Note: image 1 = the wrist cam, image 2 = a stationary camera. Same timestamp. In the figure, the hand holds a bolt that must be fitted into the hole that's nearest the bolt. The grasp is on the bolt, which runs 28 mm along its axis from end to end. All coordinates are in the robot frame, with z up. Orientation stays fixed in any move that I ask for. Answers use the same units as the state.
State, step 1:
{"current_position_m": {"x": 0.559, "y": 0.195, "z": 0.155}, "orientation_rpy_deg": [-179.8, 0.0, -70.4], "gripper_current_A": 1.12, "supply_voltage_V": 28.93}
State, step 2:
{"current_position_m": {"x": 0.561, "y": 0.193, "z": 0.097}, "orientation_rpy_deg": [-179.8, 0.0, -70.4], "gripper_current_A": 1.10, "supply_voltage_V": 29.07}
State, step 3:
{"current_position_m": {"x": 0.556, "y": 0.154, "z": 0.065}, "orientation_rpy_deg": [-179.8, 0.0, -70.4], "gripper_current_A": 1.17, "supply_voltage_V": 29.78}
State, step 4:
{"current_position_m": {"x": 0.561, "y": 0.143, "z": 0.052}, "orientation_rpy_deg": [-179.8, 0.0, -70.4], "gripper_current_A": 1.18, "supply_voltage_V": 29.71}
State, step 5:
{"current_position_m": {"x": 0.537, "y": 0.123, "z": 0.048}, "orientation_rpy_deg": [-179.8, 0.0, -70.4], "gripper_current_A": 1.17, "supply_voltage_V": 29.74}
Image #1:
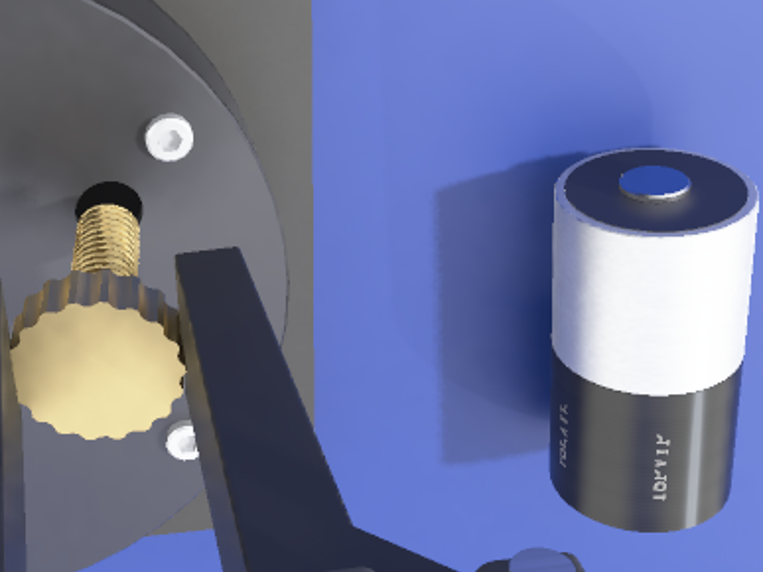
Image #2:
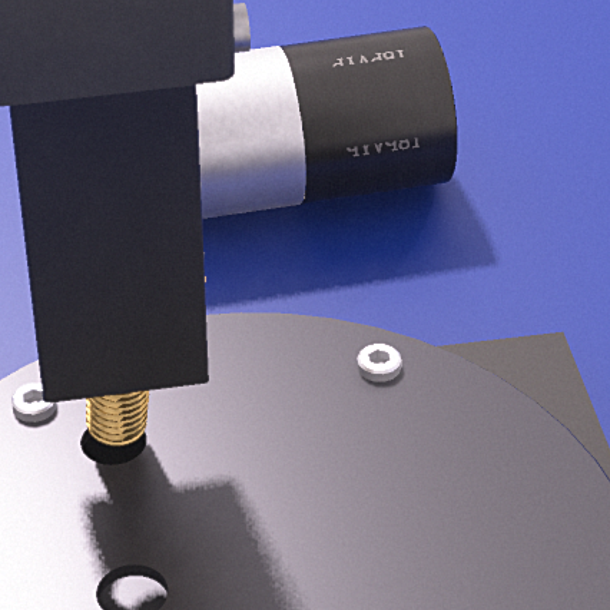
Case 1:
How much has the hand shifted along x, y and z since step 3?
{"x": -0.019, "y": -0.031, "z": -0.017}
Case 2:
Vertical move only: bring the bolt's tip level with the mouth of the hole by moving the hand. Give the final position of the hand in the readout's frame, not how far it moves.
{"x": 0.537, "y": 0.123, "z": 0.045}
